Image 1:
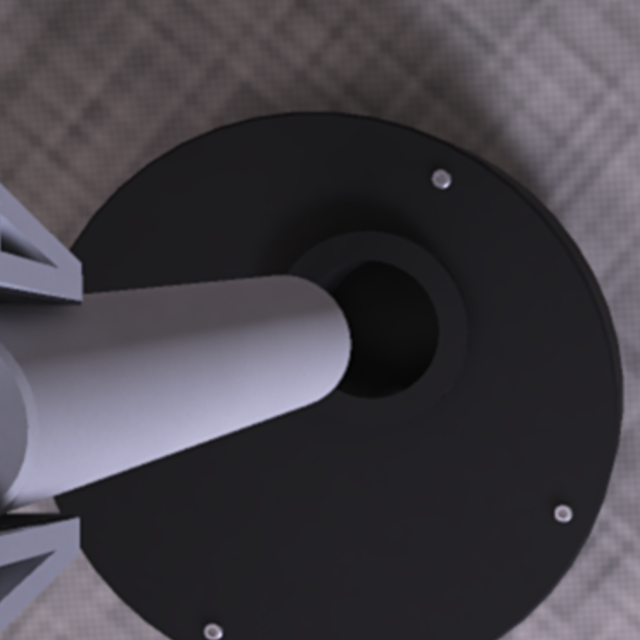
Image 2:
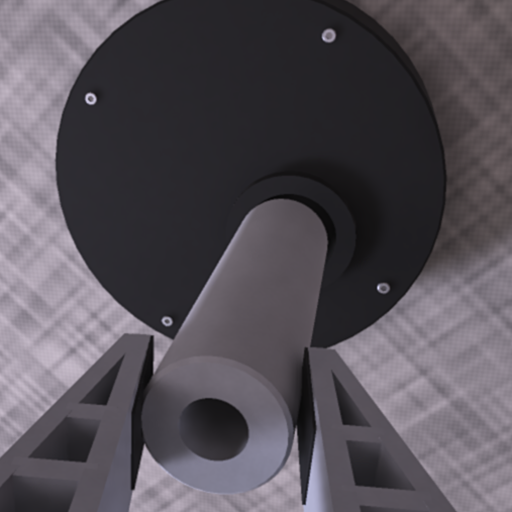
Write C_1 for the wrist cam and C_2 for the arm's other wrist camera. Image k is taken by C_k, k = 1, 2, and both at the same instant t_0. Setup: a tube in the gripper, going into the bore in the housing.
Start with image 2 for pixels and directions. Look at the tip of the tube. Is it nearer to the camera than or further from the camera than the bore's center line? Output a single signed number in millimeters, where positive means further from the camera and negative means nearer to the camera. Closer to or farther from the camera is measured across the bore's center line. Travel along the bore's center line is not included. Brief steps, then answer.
Image 2: tip at (282,242), bore at (289,237)
Image 1: tip at (286,341), bore at (369,329)
Let g be the gap along the axis, d the offset away from image 2's camera, and s the offset to the right in image 2
s ≈ -1.8 mm
In image 2 it looks 2.0 mm out along the axis: 0.41 g + 0.91 d + 0.01 s = 2.0
In image 1 it looks 16.0 mm out along the axis: 0.25 g - 0.86 d - 0.43 s = 16.0
Solving: g = 26.9 mm, d = -9.9 mm
Answer: -9.9
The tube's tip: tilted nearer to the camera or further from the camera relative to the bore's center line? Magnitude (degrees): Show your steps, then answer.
Tip at (282,242)
50 mm back along its center line: (257,308)
If it were straight, that would be at (257,329)
The difference has a component of 19.1 px nearer to the camera
At about 3.72 px/mm, that's 19.1 / 3.72 = 5.1 mm
Its tail end leans asin(5.1 / 50) = 6° that way, so its tip points further from the camera
Answer: further, 6°
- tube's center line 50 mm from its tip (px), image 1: (154,371)
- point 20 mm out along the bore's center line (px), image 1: (345,337)
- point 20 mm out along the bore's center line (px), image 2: (282,263)
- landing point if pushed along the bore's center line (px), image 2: (291,209)
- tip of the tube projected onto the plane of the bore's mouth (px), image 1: (324,330)
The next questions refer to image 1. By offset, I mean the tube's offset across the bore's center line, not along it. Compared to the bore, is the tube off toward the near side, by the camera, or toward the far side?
Toward the far side, 9.6 mm.
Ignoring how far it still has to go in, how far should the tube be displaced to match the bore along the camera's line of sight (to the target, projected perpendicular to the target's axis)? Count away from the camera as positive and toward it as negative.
-9.6 mm
